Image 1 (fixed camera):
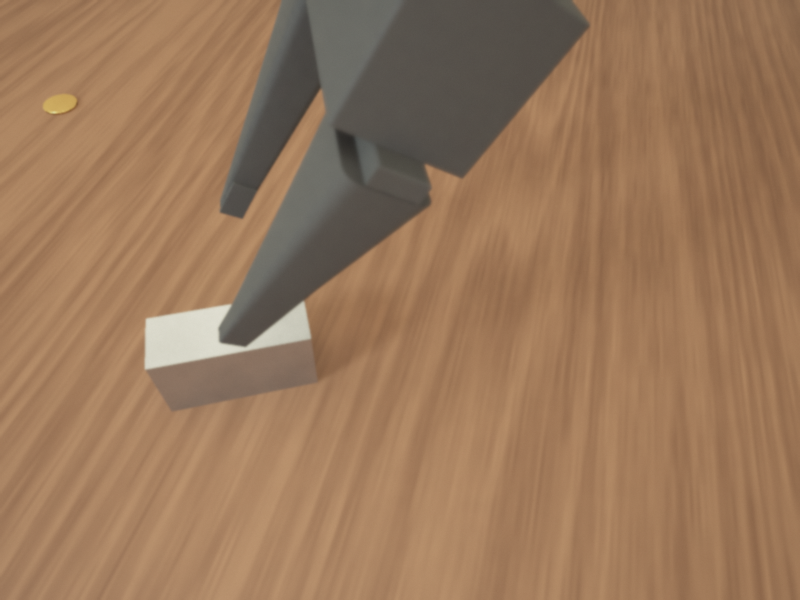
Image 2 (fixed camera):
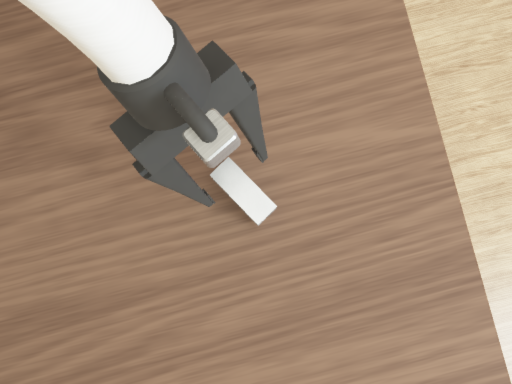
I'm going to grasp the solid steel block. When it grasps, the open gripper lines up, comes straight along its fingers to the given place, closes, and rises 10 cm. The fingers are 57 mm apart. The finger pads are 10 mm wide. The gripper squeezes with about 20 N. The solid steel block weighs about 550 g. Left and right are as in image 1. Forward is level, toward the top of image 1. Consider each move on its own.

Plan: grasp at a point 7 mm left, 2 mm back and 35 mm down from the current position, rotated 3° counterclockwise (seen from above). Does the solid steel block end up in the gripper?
No

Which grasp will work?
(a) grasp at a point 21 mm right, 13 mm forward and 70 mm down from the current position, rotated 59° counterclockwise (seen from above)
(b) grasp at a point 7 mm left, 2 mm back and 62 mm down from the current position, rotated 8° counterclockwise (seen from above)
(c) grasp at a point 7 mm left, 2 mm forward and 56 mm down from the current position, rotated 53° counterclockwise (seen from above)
(b)

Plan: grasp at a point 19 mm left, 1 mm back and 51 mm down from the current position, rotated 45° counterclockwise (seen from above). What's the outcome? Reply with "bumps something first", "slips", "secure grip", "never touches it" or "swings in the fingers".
bumps something first
